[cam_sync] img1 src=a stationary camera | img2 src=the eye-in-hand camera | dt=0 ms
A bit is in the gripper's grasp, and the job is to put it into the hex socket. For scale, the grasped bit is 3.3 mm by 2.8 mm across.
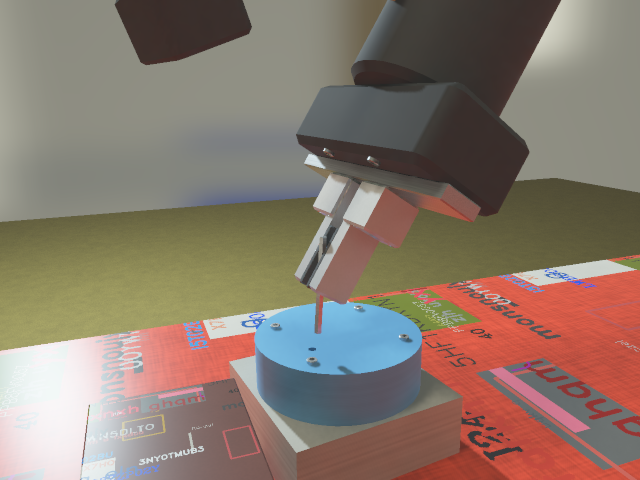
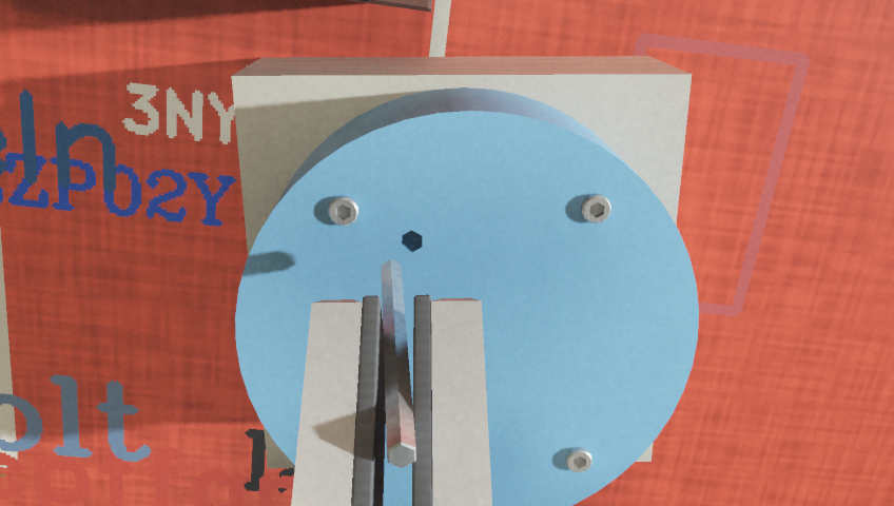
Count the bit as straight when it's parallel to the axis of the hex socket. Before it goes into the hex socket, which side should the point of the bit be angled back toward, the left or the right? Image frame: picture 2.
It should be angled back toward the right.

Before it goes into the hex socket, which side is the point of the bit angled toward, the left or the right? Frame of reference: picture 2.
It's angled toward the left.

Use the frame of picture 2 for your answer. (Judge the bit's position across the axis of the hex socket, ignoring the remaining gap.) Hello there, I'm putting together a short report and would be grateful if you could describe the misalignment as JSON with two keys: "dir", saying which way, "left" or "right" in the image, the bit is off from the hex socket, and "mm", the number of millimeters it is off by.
{"dir": "left", "mm": 2.8}

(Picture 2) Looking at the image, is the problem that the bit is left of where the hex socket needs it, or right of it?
It's left of it.

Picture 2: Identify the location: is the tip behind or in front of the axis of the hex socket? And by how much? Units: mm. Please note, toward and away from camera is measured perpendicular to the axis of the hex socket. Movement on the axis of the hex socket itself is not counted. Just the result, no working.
1.4 mm behind

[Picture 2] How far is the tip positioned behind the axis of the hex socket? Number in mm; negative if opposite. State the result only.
1.4

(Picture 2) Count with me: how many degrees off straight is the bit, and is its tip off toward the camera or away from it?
6 degrees, toward the camera.

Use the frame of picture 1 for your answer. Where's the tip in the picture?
(317, 332)

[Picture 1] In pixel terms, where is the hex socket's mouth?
(312, 349)

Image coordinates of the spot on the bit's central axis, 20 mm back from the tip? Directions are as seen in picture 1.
(320, 285)

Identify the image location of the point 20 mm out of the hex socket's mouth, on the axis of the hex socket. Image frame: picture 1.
(311, 304)

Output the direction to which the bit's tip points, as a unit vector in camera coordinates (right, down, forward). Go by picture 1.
[-0.06, 0.99, 0.16]

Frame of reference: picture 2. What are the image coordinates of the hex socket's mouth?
(411, 241)

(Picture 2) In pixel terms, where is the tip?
(391, 268)

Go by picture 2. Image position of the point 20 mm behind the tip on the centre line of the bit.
(395, 345)

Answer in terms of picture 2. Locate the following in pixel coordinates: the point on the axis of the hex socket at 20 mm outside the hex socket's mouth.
(410, 293)

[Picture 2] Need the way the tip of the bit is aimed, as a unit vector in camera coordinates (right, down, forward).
[-0.09, -0.44, 0.89]

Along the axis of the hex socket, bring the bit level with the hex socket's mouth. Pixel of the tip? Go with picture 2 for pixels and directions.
(392, 249)

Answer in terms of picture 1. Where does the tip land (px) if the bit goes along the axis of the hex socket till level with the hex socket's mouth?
(318, 351)

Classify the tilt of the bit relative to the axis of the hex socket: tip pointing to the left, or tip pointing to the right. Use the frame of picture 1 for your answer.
Left

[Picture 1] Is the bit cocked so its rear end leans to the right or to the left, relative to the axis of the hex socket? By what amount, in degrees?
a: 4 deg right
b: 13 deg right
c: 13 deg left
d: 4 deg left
a

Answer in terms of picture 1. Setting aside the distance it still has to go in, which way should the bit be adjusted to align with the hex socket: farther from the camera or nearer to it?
Farther

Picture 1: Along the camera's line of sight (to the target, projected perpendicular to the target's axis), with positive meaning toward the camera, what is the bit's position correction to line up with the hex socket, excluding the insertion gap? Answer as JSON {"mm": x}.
{"mm": -2.0}
